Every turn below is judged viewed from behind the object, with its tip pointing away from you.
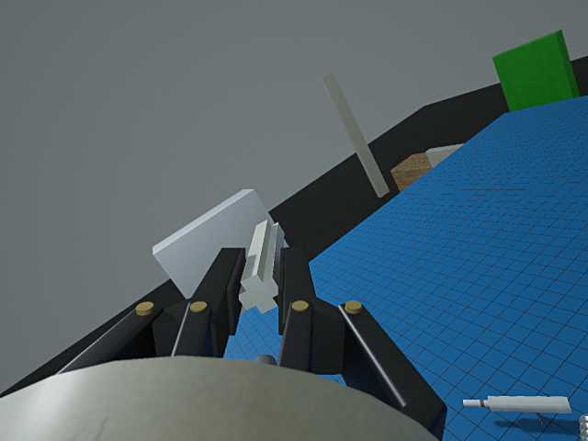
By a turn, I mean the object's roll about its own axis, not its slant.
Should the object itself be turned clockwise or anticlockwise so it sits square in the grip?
clockwise

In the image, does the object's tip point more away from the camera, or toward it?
away
